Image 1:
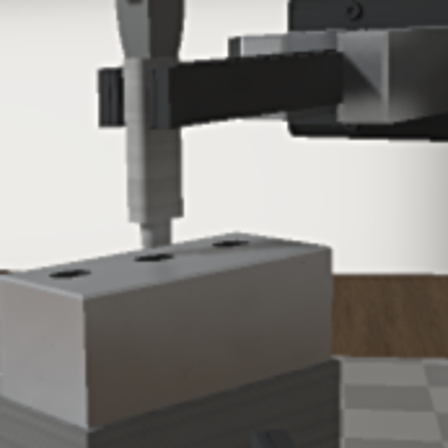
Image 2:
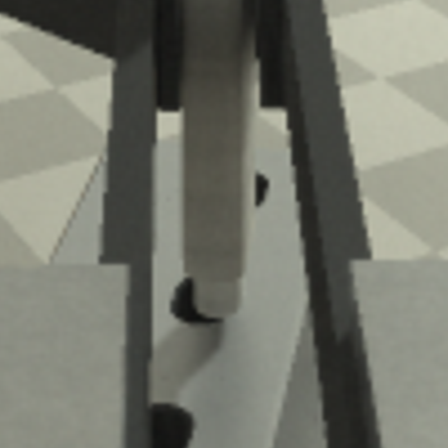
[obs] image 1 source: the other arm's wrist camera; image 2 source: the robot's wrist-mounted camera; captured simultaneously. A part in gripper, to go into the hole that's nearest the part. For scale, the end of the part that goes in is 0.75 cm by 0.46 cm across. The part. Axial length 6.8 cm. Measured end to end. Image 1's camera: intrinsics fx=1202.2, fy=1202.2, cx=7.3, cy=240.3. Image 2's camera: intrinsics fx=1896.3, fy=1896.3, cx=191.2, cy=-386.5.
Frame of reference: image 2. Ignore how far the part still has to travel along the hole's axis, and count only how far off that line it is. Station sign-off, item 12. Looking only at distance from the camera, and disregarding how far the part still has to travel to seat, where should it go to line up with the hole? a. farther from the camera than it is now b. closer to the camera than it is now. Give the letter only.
a
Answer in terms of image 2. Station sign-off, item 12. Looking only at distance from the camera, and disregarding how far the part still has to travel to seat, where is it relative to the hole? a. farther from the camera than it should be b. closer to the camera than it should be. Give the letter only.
b
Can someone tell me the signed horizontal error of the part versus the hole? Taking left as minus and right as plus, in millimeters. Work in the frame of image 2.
+1.8 mm
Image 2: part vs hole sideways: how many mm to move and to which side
1.8 mm, left
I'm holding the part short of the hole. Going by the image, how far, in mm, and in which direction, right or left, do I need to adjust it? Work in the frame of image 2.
1.8 mm, left
